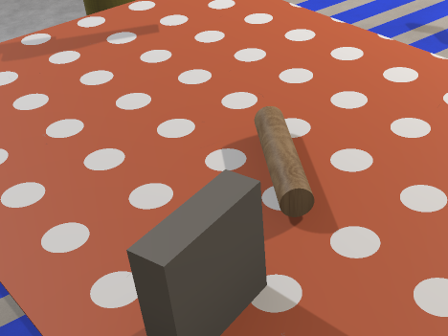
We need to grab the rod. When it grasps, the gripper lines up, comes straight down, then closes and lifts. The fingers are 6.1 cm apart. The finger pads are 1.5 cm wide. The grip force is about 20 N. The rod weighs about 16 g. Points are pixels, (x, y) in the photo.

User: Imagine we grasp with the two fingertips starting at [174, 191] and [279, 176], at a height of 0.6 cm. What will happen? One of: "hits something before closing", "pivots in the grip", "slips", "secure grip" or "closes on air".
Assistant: hits something before closing
